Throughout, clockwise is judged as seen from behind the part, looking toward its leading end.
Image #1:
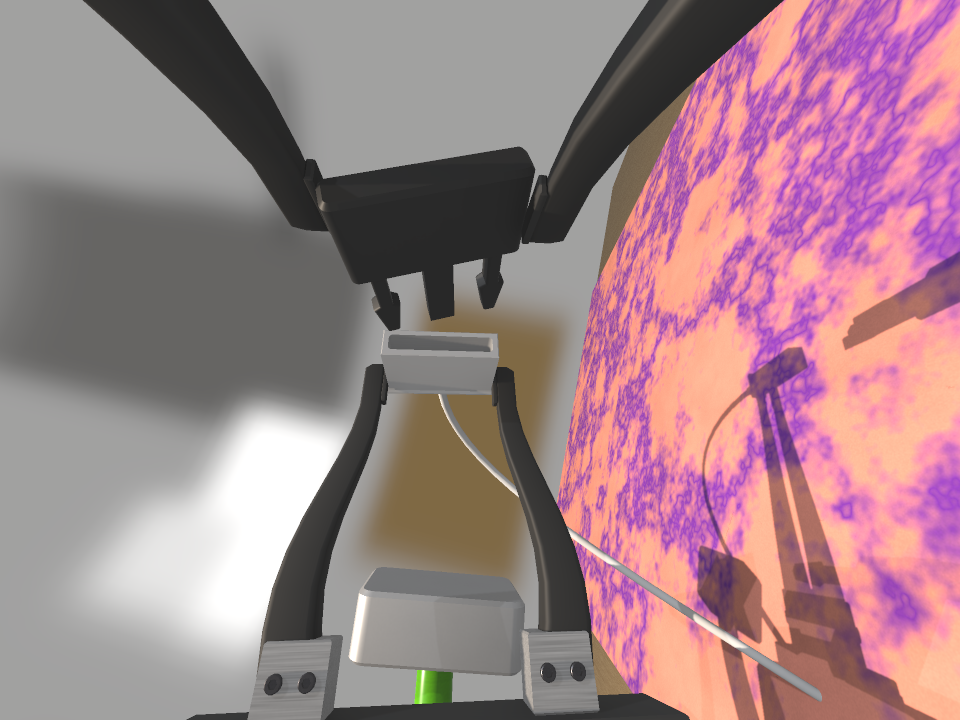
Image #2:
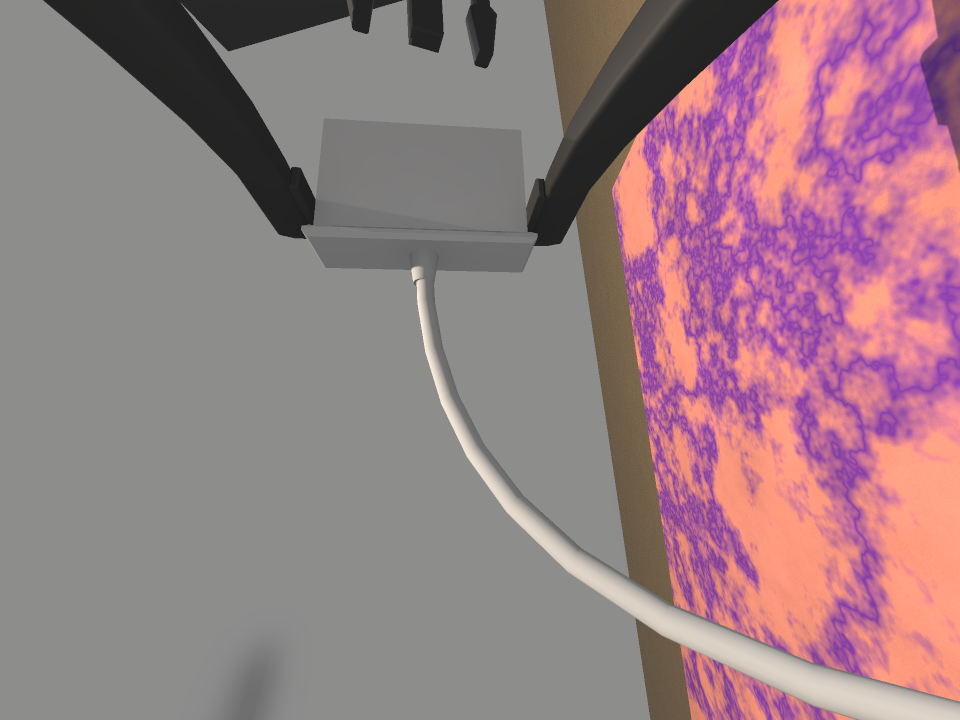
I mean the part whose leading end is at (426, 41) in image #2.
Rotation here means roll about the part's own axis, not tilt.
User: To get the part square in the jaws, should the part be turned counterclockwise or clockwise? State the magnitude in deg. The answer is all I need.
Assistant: Clockwise, 15°
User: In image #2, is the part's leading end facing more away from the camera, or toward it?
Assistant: Toward
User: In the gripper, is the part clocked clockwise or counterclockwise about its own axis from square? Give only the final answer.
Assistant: Counterclockwise
